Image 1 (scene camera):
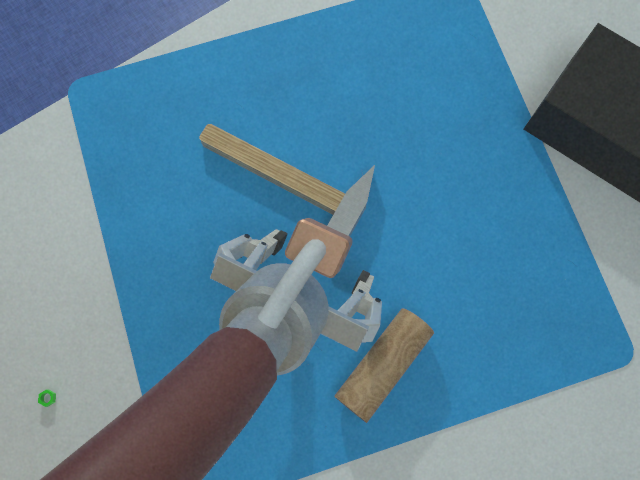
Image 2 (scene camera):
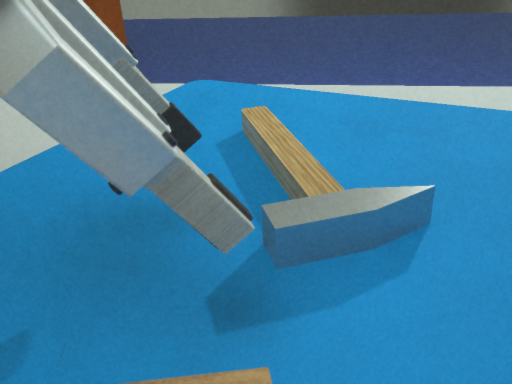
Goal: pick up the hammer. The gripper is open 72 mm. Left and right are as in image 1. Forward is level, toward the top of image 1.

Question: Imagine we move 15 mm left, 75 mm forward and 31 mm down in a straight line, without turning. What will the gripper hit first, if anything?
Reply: The hammer
